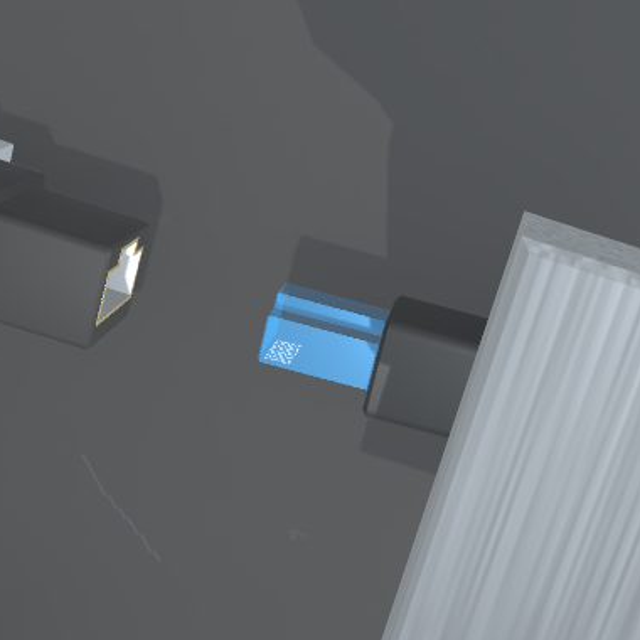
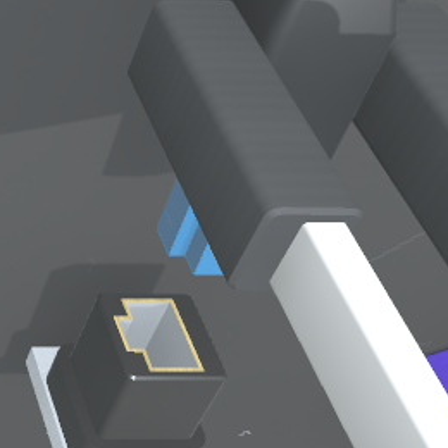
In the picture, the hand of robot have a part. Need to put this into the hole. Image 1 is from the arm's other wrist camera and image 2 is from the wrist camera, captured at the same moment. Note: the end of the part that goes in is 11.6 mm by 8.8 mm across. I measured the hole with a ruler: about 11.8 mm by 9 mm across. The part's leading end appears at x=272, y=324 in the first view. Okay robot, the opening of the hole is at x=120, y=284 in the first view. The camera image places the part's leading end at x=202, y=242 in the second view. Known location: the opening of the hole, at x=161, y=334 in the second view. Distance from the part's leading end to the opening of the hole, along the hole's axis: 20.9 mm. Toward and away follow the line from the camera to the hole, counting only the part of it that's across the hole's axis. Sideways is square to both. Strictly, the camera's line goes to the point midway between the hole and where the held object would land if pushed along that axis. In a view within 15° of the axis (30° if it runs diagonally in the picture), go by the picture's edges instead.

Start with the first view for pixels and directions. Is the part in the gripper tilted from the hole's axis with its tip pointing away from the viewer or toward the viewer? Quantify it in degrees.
1 deg away
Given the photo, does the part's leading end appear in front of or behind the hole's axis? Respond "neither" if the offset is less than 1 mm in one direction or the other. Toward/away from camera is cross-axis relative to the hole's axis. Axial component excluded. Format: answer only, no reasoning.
neither
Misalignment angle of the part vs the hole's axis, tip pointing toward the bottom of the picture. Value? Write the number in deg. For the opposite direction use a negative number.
2
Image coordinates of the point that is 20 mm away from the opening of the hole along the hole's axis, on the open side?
x=263, y=329
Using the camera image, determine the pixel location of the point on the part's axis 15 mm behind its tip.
x=379, y=353
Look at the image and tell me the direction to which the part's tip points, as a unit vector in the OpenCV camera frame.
[-0.96, -0.26, -0.07]
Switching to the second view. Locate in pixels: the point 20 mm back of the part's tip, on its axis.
x=248, y=138
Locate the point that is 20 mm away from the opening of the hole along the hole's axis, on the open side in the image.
x=207, y=246
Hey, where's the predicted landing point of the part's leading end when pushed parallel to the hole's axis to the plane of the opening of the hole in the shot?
x=154, y=334
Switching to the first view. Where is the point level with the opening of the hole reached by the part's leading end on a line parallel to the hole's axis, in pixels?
x=122, y=277
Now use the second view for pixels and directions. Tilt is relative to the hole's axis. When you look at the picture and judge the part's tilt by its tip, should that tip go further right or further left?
The tip should go further left.
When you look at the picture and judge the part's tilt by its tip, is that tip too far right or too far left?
The tip is too far right.
